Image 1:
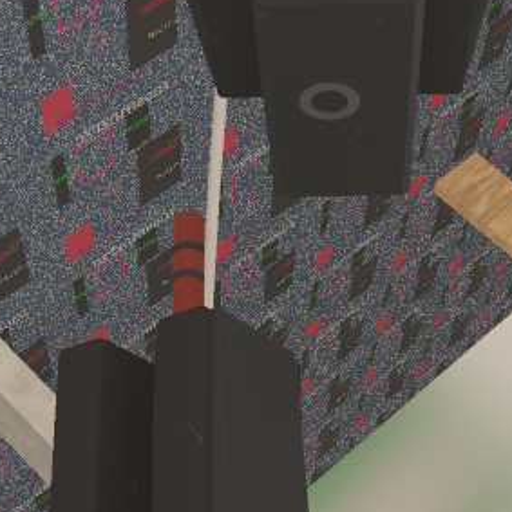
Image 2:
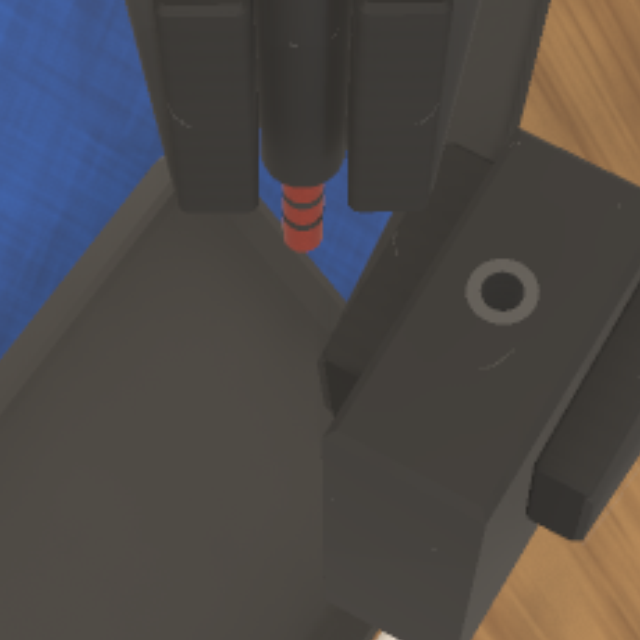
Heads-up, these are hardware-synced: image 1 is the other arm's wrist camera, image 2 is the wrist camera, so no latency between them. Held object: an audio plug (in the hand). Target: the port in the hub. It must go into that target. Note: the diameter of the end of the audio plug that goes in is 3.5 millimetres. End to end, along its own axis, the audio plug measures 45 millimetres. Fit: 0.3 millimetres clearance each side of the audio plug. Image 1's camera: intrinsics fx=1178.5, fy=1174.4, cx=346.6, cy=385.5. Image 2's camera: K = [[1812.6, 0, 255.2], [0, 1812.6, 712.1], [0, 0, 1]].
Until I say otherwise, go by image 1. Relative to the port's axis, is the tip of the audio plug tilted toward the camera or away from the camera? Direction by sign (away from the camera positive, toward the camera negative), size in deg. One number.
0

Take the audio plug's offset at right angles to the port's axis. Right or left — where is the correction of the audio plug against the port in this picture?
Right

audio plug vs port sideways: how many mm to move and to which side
15.5 mm, right

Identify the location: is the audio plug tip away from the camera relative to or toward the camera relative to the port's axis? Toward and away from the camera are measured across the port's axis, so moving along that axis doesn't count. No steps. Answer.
Away

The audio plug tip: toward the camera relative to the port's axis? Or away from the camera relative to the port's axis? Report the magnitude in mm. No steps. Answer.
10.0 mm away

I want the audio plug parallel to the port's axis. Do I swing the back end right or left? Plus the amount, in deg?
1° left
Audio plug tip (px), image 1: (189,216)
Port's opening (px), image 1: (329,101)
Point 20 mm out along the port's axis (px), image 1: (331,261)
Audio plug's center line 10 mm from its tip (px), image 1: (188,294)
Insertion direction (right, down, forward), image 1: [-0.02, -0.92, 0.38]
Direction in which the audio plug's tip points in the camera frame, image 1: [-0.04, -0.93, 0.38]
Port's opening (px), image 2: (502,291)
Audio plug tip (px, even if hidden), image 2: (303,237)
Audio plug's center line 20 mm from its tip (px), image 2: (303,107)
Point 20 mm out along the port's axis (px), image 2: (524,172)
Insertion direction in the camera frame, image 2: [0.04, 0.27, 0.96]
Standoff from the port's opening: 9.1 mm
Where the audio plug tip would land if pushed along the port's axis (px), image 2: (304,287)
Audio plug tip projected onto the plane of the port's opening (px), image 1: (192,148)
